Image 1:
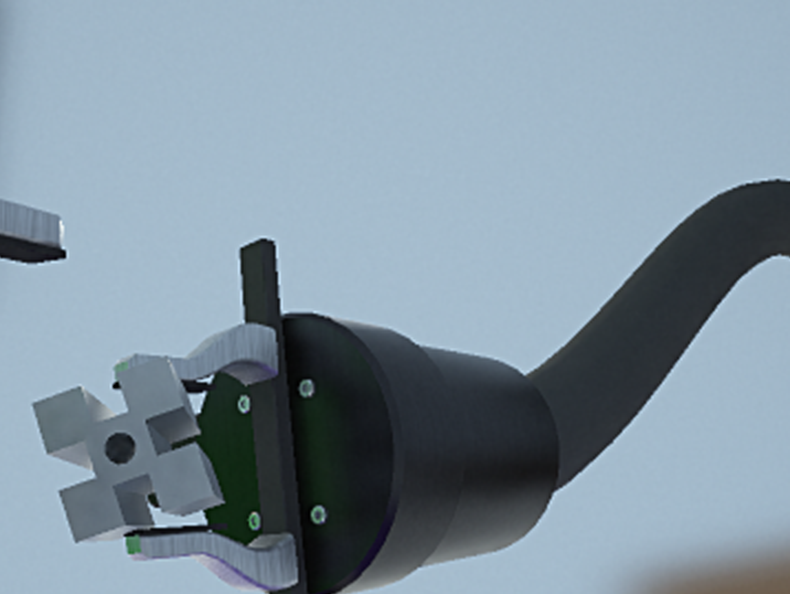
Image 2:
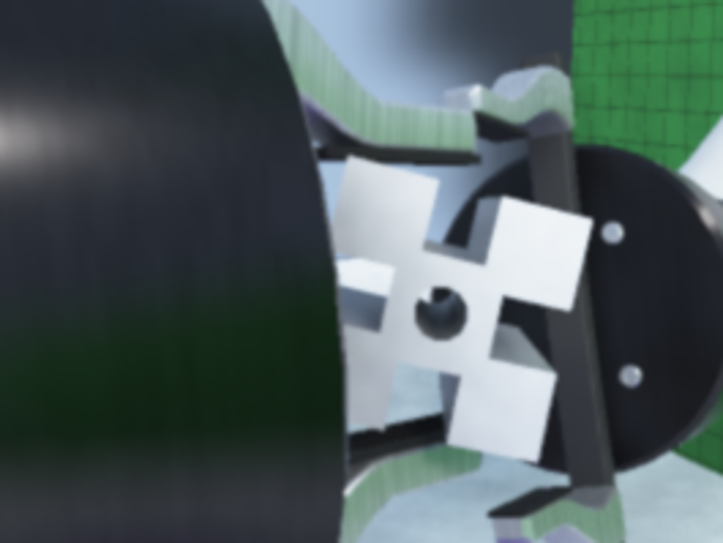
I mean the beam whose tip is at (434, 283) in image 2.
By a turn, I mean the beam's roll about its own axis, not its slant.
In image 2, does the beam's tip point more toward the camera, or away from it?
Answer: Away
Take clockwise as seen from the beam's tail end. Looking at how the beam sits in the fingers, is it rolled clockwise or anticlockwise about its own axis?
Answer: Clockwise
